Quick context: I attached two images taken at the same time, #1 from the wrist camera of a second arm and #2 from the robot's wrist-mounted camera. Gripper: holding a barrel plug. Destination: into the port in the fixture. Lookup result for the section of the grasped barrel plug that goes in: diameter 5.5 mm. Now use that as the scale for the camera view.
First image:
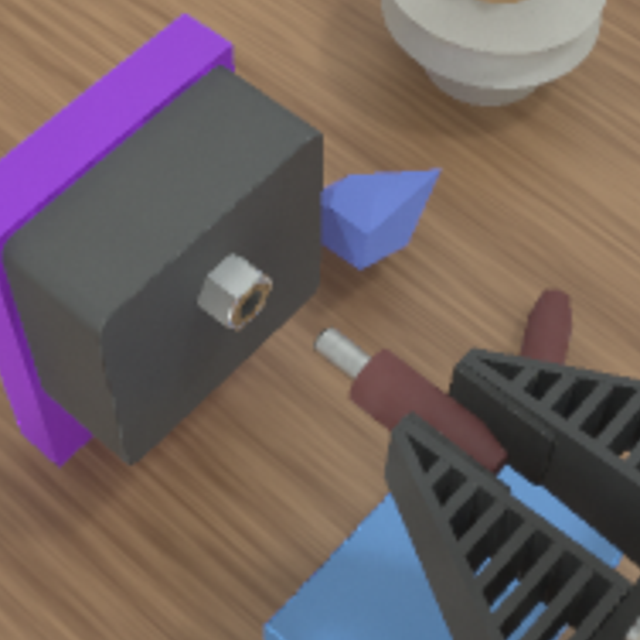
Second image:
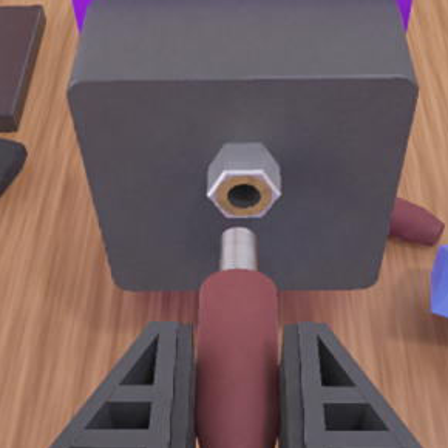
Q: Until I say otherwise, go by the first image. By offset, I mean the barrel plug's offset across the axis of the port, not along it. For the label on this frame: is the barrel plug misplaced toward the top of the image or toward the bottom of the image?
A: Top
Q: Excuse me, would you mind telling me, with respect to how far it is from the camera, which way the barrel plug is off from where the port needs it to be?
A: Too near the camera
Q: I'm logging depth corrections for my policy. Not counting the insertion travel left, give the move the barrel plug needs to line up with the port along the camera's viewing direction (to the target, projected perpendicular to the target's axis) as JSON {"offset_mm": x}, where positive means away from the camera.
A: {"offset_mm": 8.2}
